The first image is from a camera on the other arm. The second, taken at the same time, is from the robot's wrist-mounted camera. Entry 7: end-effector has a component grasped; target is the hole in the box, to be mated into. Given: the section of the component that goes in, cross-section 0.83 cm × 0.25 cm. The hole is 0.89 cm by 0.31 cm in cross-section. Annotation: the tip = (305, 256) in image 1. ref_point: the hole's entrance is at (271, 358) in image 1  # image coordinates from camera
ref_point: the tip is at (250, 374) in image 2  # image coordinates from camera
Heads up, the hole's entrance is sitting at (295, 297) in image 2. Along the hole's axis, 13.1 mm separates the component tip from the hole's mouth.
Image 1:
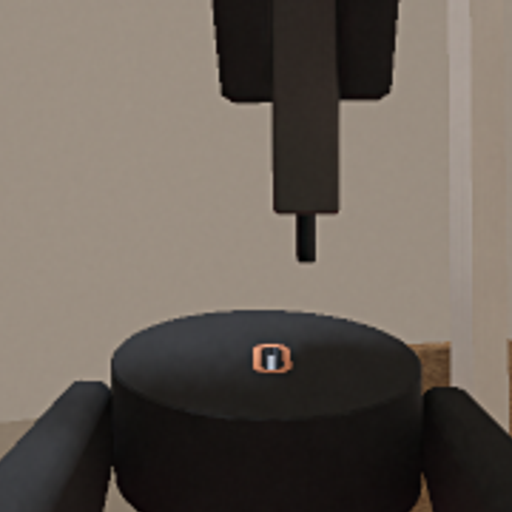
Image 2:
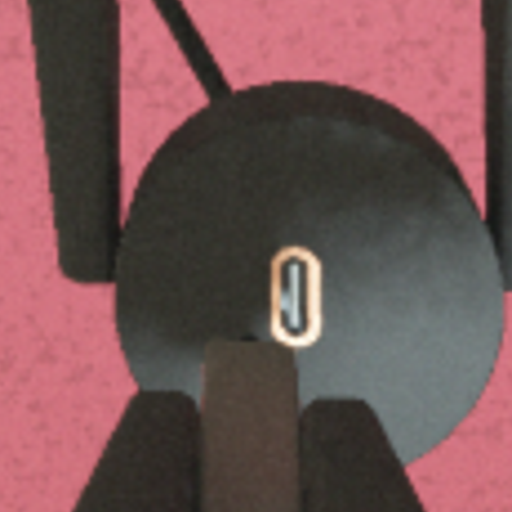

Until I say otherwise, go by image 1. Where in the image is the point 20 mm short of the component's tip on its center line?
(303, 107)
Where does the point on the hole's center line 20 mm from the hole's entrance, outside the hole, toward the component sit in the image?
(269, 211)
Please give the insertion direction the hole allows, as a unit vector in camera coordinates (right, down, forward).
[0.03, 0.99, 0.12]
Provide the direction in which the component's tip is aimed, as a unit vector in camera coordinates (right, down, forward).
[0.03, 0.99, 0.12]
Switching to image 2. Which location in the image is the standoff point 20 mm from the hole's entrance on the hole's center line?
(301, 372)
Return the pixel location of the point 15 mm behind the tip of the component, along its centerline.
(250, 441)
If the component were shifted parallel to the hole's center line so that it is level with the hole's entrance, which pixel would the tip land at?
(250, 325)
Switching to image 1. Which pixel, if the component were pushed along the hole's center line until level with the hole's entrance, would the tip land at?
(306, 350)
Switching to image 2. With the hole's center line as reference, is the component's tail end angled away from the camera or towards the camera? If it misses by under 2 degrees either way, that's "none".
none
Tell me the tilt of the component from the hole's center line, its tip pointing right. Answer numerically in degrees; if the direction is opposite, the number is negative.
0
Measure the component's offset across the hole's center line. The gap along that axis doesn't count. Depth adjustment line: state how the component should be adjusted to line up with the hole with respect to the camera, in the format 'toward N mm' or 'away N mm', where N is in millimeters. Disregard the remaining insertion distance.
toward 3.1 mm
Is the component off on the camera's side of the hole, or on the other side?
the other side
